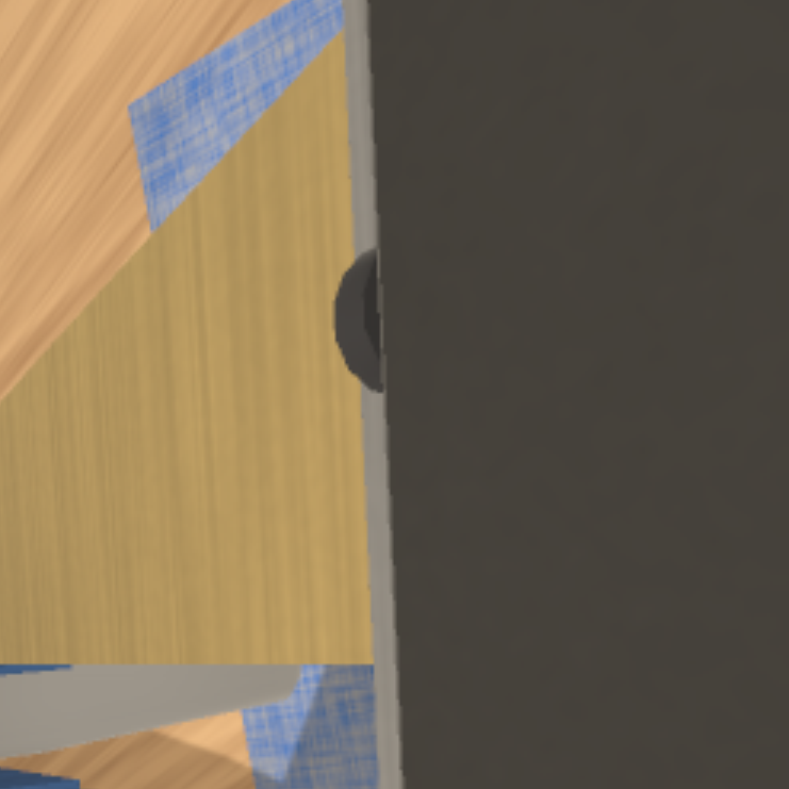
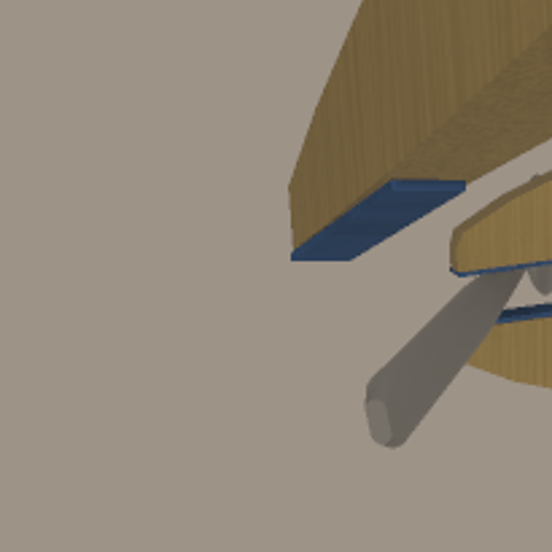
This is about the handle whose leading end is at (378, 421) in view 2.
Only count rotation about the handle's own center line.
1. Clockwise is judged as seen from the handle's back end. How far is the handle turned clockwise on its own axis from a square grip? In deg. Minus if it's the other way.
8.0
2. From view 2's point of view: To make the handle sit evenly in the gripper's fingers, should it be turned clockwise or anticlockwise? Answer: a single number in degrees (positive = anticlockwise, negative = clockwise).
-8.0
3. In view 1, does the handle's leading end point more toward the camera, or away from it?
Away
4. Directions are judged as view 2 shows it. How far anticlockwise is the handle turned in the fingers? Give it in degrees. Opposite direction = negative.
8.0
